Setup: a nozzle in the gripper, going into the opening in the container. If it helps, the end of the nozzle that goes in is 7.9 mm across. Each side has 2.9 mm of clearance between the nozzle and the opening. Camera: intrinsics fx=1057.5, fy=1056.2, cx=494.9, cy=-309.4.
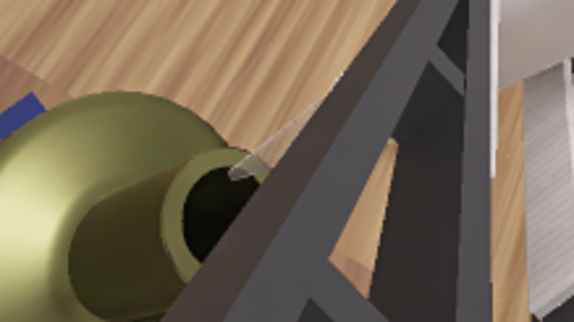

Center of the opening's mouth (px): (227, 217)
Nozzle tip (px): (233, 174)
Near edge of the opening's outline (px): (183, 235)
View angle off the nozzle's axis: 26°
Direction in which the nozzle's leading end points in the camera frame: [-0.58, 0.51, 0.63]
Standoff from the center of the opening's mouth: 5 mm
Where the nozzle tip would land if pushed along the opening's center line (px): (216, 181)
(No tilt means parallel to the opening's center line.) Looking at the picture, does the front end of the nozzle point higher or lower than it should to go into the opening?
lower
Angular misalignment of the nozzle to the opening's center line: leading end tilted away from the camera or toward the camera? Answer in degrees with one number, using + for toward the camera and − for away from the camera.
-1
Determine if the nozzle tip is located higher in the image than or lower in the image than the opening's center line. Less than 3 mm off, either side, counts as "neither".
Higher
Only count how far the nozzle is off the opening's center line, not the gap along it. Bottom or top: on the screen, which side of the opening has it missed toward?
top
